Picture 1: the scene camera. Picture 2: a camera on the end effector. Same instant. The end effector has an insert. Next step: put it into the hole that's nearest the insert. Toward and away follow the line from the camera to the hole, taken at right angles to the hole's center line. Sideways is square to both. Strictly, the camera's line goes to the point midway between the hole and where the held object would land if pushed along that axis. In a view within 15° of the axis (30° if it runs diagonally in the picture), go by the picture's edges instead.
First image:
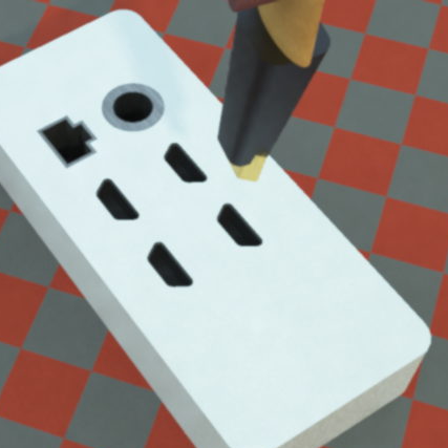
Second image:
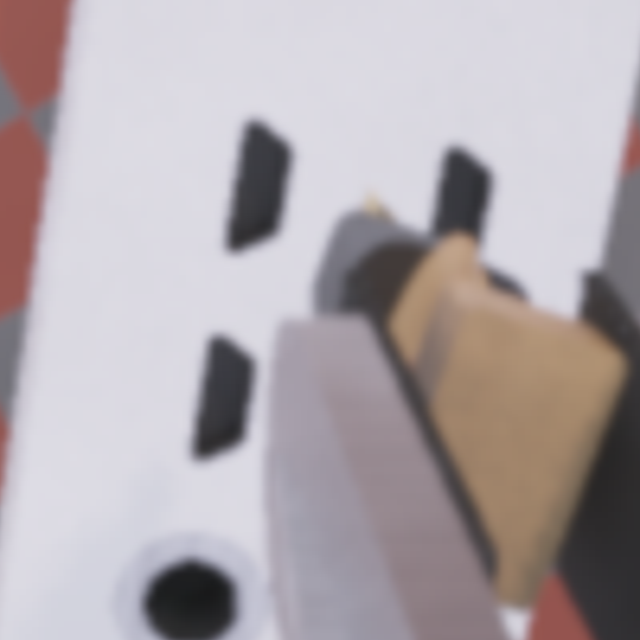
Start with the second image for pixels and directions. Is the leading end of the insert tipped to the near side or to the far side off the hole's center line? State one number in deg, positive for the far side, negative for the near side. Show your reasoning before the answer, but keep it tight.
If it were straight, the insert would be seen about 18° from end-on
It's seen about 11° from end-on
Its back end leans 18 - 11 = 7° to the near side, so its leading end points to the far side
Final answer: +7

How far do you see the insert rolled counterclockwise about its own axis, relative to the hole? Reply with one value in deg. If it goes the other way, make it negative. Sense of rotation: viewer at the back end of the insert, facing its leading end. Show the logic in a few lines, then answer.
Across its leading end, its midline runs from (342, 317) to (386, 198)
Matched to the hole, that would run from (354, 320) to (374, 196)
So it's rolled about 11° clockwise
Final answer: -11
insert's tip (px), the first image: (237, 161)
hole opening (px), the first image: (237, 227)
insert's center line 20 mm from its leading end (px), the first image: (259, 97)
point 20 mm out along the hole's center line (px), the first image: (245, 172)
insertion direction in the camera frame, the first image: [0.03, 0.49, 0.87]
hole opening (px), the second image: (260, 189)
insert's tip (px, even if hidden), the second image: (364, 258)
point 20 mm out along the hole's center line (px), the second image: (285, 246)
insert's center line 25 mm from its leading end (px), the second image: (401, 313)
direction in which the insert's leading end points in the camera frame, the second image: [0.07, -0.14, 0.99]
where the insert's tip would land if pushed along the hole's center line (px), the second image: (317, 171)
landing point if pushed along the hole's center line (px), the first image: (225, 245)

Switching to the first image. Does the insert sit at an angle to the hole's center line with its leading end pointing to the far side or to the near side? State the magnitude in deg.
2 degrees to the far side

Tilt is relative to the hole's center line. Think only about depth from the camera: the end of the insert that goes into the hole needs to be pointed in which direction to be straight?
Toward the camera
